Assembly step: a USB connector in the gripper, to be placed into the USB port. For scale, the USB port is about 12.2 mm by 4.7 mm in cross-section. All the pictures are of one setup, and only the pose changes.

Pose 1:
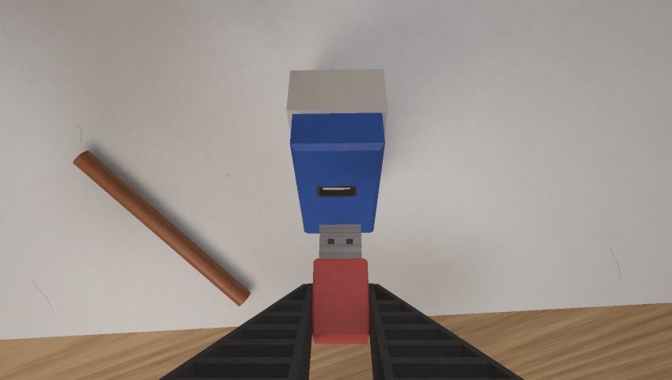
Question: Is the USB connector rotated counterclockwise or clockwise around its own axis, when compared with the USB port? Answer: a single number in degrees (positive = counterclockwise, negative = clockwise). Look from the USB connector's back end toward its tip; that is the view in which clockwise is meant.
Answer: -0.2
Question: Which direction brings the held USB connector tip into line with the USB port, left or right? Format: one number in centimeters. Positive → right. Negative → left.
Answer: -0.1
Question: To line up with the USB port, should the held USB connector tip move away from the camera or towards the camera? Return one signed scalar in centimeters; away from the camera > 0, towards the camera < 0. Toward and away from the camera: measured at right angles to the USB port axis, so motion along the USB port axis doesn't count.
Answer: 1.3
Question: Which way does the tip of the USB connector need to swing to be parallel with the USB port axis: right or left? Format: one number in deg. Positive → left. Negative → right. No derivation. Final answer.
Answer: 0.5
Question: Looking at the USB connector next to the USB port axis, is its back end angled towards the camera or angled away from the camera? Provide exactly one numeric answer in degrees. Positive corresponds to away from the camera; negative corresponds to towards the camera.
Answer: -0.3
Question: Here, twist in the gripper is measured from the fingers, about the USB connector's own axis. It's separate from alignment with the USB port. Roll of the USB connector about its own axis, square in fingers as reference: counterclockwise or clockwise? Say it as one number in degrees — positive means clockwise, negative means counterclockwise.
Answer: 0.0
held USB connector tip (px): [340, 227]
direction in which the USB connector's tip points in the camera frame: [0.00, -0.82, 0.57]

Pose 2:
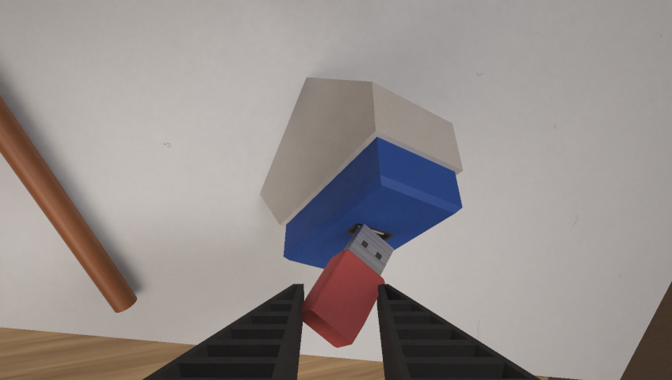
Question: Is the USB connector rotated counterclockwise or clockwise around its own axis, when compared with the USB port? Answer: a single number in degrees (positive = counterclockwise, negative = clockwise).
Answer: 2.8
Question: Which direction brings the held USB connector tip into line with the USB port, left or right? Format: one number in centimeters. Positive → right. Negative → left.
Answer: -0.2
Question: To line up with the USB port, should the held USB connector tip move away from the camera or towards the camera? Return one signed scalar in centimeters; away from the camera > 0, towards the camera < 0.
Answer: 0.2
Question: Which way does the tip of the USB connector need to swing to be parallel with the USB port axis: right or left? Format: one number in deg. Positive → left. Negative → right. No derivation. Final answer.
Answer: 26.6
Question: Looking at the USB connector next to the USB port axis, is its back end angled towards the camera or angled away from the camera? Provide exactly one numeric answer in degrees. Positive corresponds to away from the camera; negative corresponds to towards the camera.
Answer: -12.0
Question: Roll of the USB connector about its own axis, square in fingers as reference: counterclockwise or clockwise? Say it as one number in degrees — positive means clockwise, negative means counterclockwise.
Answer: 31.9
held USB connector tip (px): [375, 238]
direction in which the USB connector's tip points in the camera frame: [0.47, -0.64, 0.61]

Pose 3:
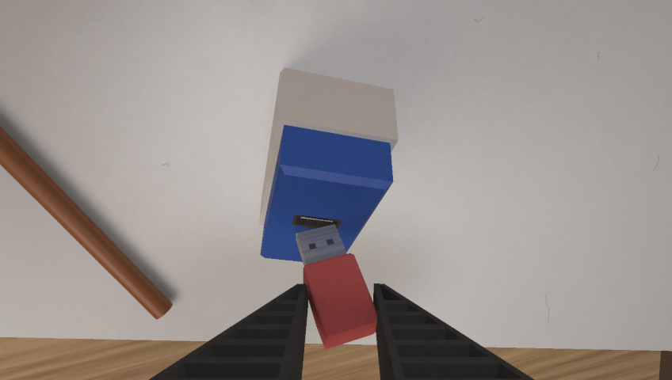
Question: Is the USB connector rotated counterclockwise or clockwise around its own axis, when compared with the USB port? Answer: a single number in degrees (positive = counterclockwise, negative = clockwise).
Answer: 9.0
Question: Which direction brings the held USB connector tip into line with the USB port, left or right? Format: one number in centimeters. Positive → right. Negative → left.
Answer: 0.0
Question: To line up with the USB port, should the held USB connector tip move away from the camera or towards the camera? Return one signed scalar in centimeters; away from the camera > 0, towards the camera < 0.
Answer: -0.1
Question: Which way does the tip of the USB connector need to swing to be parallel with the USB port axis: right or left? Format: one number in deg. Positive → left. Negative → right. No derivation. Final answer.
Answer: -18.6
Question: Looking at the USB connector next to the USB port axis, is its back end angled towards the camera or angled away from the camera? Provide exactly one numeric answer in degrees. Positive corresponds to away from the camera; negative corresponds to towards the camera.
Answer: -6.4
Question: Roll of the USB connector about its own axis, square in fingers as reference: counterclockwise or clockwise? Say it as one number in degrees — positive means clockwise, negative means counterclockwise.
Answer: 4.8
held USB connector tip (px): [315, 232]
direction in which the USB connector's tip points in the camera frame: [-0.31, -0.75, 0.59]

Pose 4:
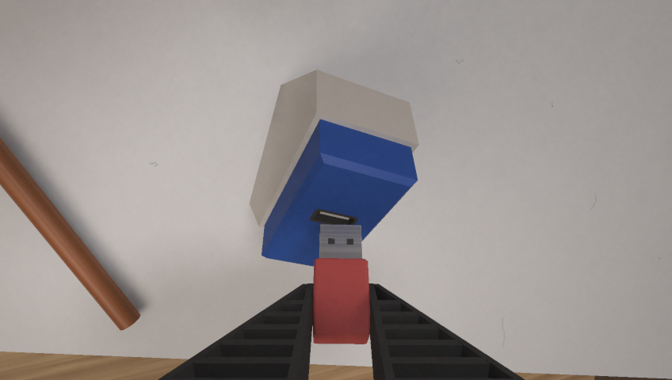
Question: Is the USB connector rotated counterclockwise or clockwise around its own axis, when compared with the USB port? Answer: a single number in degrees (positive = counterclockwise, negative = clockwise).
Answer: 21.9
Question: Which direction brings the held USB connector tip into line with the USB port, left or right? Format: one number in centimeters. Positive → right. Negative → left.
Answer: -0.2
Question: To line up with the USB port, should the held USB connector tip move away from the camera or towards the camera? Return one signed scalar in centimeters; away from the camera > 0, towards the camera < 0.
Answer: 0.2
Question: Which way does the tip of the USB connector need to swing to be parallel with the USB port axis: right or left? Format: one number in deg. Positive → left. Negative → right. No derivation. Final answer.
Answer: 1.9
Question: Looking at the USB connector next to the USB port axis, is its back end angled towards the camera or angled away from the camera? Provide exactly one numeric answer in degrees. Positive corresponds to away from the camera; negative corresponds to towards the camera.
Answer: 3.7
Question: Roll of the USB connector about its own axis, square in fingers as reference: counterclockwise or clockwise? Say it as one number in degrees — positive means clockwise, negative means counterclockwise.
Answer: 2.4
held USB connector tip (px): [340, 227]
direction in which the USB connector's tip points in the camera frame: [0.00, -0.82, 0.57]

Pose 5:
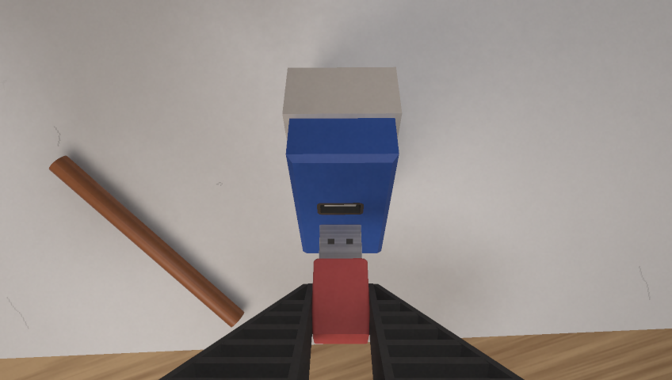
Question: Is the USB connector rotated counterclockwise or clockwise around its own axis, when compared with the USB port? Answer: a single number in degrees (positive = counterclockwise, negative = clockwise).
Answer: 0.0
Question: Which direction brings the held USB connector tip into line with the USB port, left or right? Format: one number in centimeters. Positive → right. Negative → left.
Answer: 0.0
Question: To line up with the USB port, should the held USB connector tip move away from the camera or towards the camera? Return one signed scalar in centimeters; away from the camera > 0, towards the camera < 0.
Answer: 0.0
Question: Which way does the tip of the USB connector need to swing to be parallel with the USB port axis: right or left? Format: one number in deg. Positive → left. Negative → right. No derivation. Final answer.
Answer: 0.0
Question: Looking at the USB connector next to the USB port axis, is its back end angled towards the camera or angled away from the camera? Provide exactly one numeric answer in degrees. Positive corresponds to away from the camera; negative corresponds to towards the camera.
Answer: 0.0
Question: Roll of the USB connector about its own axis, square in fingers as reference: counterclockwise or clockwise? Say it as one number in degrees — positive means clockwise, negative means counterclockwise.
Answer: 0.0
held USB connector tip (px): [340, 227]
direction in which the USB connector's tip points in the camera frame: [0.00, -0.82, 0.57]

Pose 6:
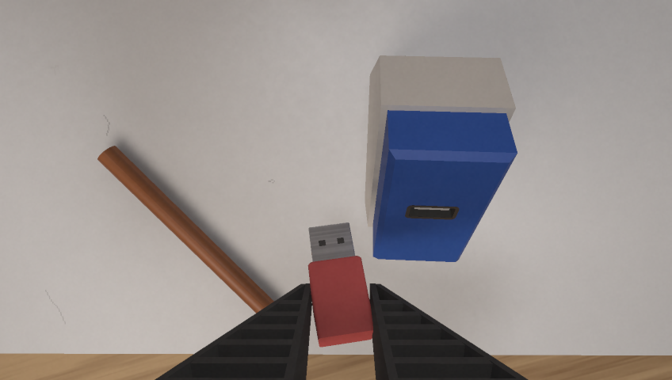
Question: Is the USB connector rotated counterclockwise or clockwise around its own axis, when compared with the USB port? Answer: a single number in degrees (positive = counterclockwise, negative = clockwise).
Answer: 0.0
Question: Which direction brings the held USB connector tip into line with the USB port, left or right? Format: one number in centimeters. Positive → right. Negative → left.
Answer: 2.9
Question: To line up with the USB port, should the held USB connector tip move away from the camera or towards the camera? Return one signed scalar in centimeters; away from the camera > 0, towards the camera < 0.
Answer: -0.6
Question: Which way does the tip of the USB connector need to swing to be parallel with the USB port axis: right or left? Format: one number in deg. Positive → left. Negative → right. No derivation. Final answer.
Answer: -10.8
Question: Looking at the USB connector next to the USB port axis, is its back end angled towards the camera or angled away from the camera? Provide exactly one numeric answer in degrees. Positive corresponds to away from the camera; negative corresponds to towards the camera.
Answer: 2.2
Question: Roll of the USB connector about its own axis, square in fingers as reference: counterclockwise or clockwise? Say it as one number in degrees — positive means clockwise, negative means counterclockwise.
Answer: 0.1
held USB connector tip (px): [328, 228]
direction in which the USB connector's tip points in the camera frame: [-0.14, -0.82, 0.56]

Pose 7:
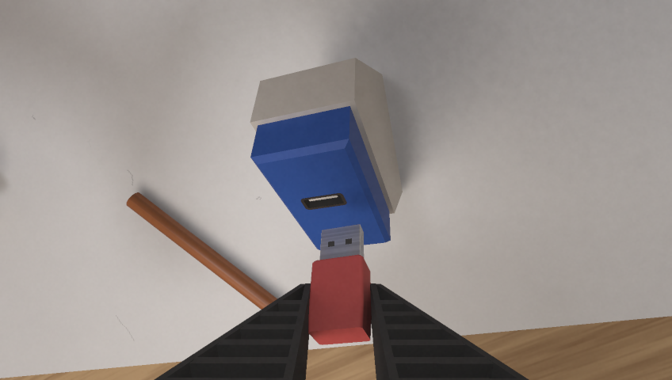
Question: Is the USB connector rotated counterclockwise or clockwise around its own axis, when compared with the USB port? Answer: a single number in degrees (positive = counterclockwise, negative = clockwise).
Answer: 0.2
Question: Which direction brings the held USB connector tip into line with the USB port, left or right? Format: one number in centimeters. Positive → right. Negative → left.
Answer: -0.6
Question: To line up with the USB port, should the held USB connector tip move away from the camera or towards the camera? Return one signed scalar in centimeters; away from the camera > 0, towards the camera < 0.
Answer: 0.1
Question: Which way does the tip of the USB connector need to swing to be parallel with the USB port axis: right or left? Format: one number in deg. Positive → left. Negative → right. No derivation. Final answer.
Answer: -0.4
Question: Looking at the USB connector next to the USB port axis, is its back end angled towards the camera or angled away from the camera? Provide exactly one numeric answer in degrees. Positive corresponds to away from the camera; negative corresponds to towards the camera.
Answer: -4.5
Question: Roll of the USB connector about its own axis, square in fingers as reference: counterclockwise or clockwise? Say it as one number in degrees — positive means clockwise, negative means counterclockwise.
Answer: -17.0
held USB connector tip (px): [342, 230]
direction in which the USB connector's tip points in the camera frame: [0.03, -0.75, 0.65]
